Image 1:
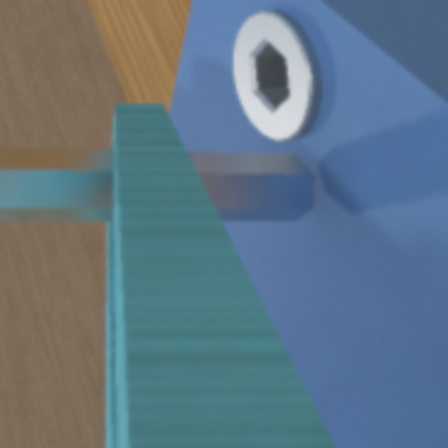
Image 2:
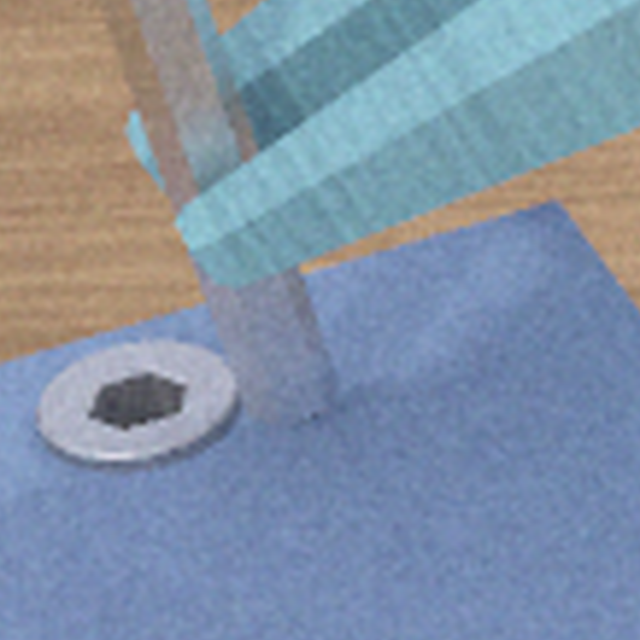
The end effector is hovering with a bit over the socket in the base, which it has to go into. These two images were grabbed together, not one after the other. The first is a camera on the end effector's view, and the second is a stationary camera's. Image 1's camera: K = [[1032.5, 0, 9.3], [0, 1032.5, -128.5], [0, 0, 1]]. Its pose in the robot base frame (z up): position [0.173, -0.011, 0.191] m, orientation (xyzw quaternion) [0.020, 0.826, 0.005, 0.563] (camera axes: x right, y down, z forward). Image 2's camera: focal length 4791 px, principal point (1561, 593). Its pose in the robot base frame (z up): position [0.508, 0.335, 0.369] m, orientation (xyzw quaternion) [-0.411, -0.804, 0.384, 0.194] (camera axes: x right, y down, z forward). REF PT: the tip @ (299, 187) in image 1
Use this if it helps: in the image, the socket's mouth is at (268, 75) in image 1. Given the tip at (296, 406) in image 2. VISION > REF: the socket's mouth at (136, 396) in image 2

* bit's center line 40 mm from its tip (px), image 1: (25, 184)
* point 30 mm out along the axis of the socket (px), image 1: (78, 99)
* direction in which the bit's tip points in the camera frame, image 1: [0.94, 0.11, 0.33]
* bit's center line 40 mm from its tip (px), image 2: (163, 31)
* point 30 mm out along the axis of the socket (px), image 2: (72, 127)
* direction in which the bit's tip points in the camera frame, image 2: [0.14, 0.80, 0.58]
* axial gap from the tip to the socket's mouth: 0.7 mm
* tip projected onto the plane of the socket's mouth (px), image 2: (297, 412)
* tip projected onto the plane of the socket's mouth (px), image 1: (303, 186)

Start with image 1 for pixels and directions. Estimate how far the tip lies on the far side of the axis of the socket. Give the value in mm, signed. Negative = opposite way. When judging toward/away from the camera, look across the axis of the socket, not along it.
-2.7

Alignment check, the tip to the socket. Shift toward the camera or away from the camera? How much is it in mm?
away, 2.7 mm

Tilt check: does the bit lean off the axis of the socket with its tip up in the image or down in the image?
down

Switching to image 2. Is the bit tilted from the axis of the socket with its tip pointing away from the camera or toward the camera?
toward
